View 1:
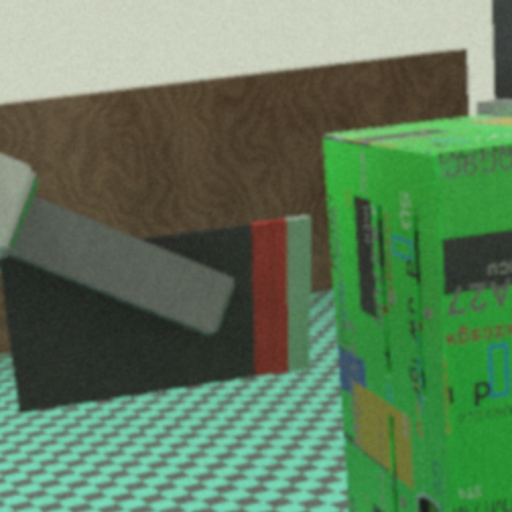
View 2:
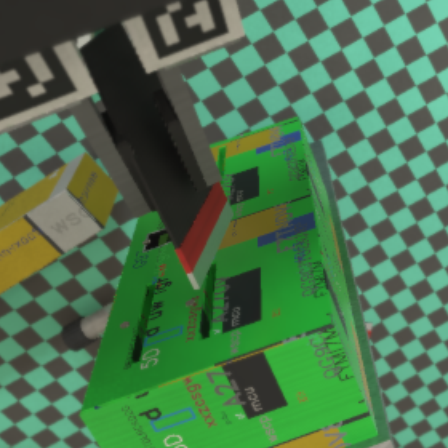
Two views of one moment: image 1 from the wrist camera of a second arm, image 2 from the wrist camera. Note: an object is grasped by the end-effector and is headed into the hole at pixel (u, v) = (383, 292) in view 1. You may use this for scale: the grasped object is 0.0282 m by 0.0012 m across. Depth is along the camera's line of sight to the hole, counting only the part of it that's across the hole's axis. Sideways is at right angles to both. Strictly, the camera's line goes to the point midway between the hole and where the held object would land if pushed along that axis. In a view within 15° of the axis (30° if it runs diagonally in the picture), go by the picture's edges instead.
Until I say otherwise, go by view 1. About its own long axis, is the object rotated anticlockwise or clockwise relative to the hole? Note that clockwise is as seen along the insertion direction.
Clockwise
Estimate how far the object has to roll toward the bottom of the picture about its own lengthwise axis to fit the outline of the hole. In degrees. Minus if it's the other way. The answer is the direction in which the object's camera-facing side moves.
-13
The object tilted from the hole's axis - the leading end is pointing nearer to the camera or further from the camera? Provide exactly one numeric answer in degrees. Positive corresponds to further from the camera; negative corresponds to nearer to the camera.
0
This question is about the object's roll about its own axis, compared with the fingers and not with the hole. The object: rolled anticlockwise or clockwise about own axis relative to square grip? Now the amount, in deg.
28° clockwise
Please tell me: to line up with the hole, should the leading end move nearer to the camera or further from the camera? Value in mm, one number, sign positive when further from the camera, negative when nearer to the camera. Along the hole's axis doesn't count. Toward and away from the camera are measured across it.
-5.8
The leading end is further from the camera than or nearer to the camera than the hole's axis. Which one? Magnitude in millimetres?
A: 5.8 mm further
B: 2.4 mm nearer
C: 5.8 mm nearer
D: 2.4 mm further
A
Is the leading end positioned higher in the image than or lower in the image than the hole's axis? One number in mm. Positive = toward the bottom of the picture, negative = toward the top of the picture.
-1.6
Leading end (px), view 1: (309, 294)
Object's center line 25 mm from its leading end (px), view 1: (166, 315)
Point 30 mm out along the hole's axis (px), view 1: (211, 318)
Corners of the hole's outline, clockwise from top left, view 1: (376, 205), (381, 206), (390, 377), (386, 374)
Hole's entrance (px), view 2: (208, 297)
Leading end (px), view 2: (215, 248)
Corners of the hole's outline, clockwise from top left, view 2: (207, 264), (215, 261), (209, 336), (199, 339)
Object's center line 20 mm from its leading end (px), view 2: (179, 170)
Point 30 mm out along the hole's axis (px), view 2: (152, 183)
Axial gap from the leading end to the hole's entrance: 11.2 mm
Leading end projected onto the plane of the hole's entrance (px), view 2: (234, 289)
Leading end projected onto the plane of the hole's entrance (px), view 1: (370, 285)
